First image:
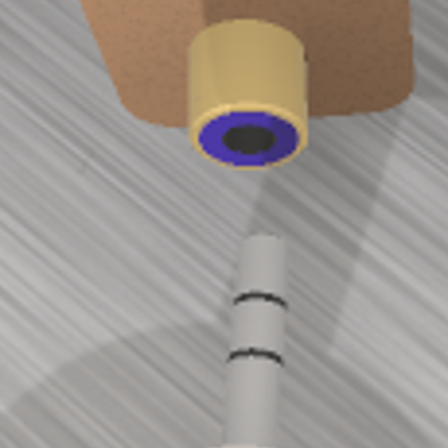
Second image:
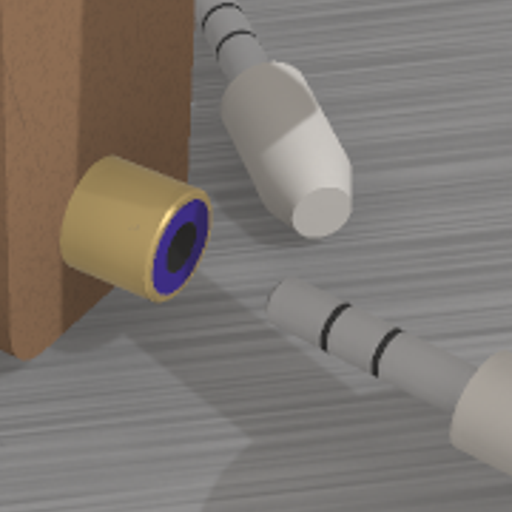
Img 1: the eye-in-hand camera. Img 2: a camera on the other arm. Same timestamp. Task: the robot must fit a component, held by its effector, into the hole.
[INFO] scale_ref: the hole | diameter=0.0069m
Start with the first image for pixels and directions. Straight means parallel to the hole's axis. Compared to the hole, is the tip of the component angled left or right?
Right.
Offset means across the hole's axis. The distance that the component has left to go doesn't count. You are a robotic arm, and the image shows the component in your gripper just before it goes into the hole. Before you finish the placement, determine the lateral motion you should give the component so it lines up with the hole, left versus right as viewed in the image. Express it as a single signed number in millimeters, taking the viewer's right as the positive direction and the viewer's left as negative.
-2 mm
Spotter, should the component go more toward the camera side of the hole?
Yes
